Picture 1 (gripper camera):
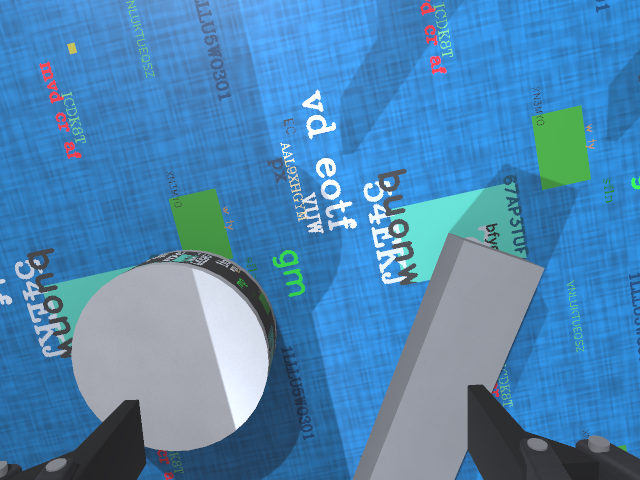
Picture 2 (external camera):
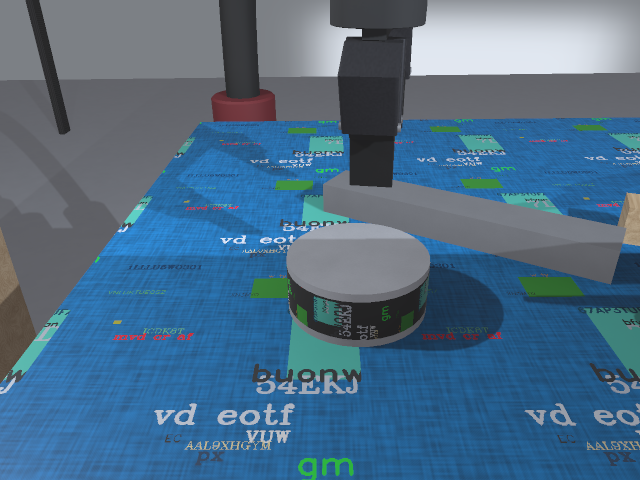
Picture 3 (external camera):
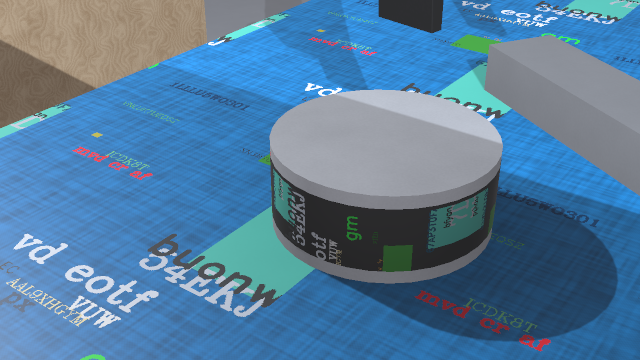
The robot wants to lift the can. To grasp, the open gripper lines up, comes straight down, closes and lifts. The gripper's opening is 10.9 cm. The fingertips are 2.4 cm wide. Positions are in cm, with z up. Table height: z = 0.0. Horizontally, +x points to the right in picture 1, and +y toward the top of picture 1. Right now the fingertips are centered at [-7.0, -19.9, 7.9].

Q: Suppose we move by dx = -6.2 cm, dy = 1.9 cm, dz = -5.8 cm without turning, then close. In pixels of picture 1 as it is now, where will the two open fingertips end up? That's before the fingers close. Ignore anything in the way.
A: [55, 321] and [293, 310]

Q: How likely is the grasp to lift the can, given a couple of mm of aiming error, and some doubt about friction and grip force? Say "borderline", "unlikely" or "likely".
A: likely

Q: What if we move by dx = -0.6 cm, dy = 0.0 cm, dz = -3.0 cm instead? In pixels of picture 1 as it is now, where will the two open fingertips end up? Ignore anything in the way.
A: [156, 389] and [427, 377]
